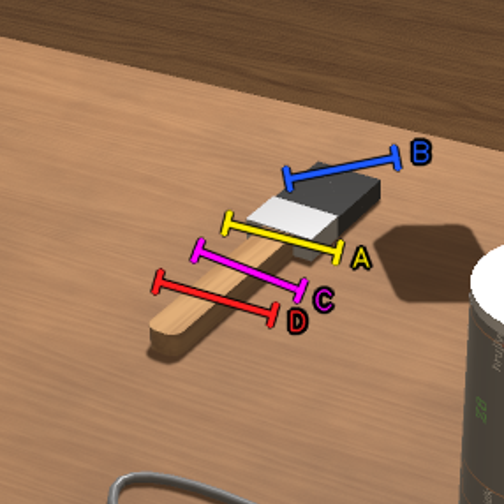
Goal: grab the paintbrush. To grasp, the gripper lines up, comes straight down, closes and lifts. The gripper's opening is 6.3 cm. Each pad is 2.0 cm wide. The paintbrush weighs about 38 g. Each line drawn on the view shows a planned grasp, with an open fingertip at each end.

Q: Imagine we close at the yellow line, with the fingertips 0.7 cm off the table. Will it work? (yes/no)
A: yes
